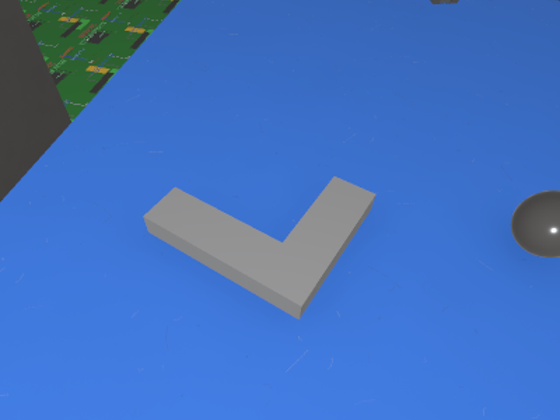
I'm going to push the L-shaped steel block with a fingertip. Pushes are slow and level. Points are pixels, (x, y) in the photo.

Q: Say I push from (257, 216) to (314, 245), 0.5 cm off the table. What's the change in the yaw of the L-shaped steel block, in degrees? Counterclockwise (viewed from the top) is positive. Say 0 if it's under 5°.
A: -11
